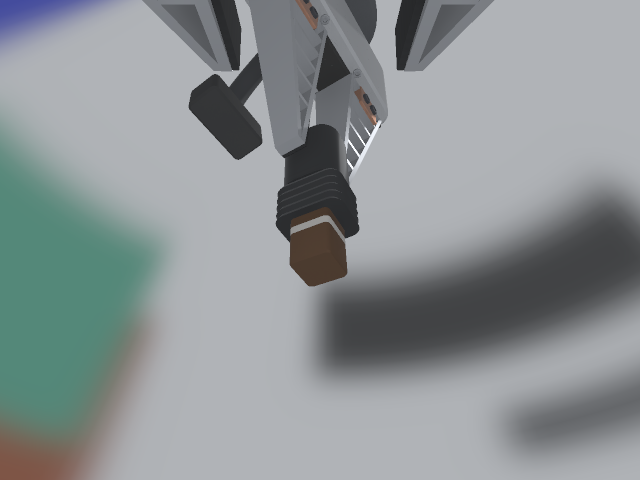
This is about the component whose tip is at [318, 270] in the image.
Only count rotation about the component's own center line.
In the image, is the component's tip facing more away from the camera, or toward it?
toward

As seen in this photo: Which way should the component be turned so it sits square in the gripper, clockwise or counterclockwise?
counterclockwise
